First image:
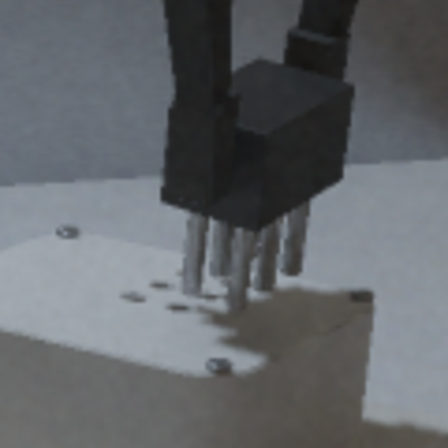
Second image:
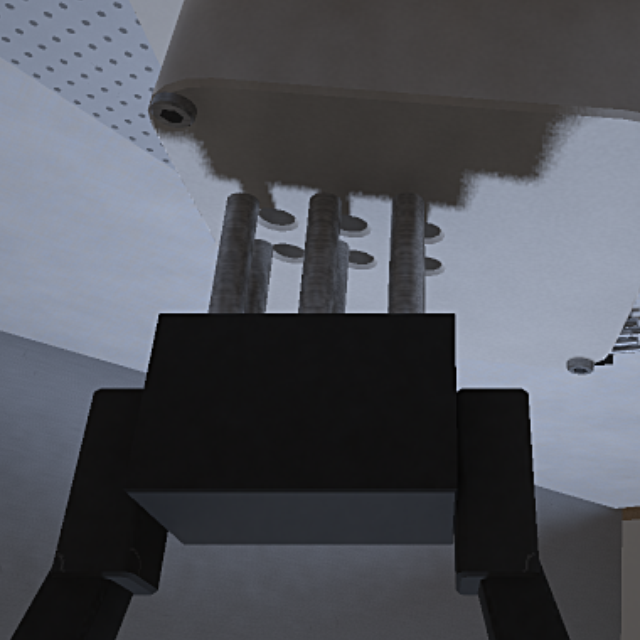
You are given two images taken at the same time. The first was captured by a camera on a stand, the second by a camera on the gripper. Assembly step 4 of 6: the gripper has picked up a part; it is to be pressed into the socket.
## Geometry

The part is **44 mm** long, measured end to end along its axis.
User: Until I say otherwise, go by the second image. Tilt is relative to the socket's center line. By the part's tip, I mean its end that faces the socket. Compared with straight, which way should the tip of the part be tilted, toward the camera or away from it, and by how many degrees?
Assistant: Toward the camera, 6°

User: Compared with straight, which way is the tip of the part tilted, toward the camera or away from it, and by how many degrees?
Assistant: Away from the camera, 6°

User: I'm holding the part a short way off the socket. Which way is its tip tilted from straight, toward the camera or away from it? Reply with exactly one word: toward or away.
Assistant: away

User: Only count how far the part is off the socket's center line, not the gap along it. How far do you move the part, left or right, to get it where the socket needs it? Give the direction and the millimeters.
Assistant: 4 mm right

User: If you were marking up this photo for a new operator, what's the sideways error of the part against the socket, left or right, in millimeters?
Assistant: Left, 4 mm

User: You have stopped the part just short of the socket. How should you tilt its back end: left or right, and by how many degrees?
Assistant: Left, 5°

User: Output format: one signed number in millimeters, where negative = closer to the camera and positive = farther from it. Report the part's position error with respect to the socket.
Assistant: -13
